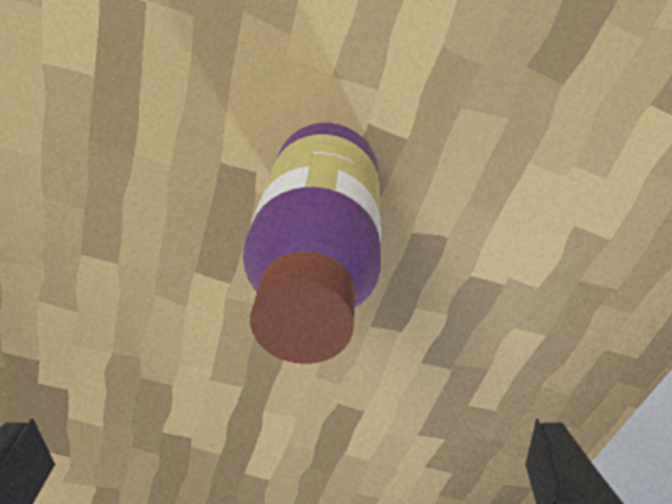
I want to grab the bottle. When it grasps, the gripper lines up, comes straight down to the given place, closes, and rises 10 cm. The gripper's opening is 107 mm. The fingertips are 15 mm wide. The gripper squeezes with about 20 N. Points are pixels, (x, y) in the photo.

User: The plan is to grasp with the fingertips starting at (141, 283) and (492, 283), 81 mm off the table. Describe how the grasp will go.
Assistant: It's held firmly, and lifts cleanly.
